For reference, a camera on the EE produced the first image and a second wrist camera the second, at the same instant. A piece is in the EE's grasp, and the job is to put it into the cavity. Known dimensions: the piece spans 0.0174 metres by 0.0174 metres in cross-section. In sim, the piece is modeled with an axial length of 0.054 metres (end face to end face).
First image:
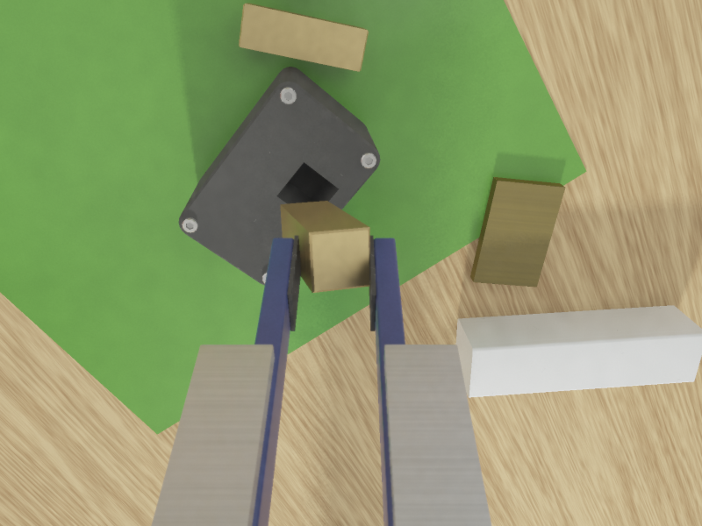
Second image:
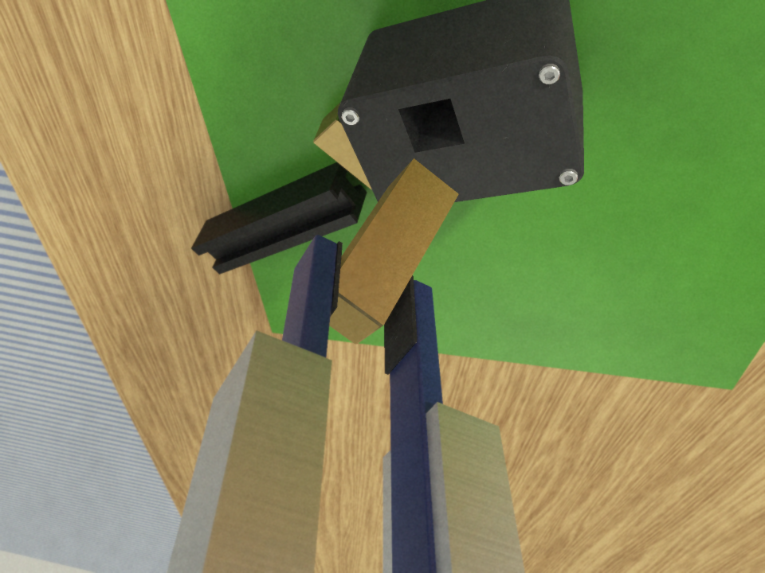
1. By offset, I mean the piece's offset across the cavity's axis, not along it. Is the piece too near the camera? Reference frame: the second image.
Yes
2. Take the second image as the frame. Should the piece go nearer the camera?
No
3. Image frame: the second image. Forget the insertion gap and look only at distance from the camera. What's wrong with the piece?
Too close to the camera.
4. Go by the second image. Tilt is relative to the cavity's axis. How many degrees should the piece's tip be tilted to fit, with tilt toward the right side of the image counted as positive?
-14.2°
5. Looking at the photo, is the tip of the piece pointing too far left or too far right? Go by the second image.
It's pointing too far right.
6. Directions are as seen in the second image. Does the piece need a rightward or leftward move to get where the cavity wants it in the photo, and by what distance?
Leftward, 2.0 mm
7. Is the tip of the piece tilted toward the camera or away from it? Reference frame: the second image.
toward
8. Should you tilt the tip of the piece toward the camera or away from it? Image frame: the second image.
away
